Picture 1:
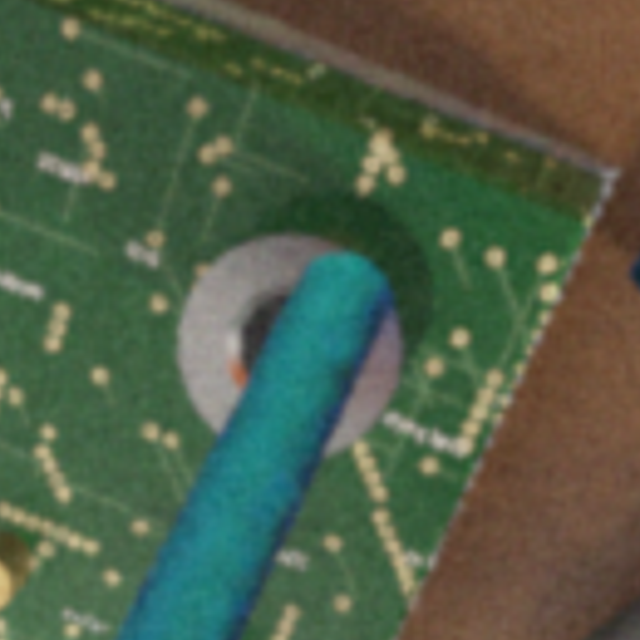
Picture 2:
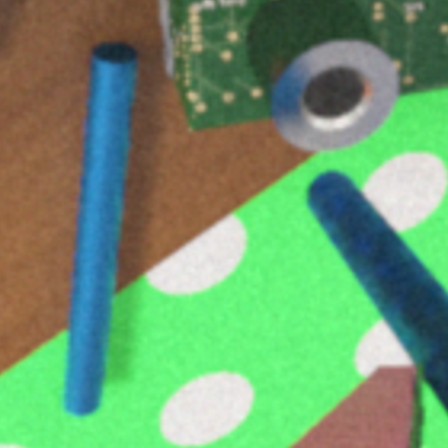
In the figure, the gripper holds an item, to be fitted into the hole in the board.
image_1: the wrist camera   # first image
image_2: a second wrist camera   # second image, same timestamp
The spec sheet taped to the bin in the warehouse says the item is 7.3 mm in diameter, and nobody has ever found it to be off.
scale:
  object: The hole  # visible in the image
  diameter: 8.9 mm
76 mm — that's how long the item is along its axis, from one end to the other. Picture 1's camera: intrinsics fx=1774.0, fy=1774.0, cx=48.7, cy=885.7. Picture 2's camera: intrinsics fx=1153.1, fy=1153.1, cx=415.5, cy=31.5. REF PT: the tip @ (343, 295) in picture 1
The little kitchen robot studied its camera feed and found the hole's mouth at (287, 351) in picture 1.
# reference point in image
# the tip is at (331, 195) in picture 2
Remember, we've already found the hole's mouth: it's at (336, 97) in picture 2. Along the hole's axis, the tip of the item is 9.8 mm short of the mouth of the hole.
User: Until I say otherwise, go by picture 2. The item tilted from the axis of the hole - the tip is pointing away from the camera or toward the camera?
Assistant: Away
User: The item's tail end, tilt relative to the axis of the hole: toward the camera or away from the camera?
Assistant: Toward
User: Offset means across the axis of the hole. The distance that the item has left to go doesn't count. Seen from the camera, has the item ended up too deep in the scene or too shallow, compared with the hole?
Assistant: Too deep
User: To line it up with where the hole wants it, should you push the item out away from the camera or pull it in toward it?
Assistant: Pull in
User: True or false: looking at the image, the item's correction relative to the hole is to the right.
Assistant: True
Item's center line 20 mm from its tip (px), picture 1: (260, 468)
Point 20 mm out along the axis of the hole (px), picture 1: (227, 428)
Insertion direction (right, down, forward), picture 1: [0.33, -0.52, 0.79]
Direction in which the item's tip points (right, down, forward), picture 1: [0.38, -0.77, 0.51]
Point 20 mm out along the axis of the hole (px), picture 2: (380, 184)
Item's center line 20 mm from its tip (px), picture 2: (368, 244)
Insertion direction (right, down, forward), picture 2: [-0.33, -0.51, 0.80]
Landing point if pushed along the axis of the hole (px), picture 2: (312, 153)
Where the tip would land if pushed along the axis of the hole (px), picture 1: (368, 263)
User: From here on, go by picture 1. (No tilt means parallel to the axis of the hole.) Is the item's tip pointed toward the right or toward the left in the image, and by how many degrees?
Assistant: Toward the right, 4°
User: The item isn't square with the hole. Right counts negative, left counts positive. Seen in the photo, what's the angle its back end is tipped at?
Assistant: 4°
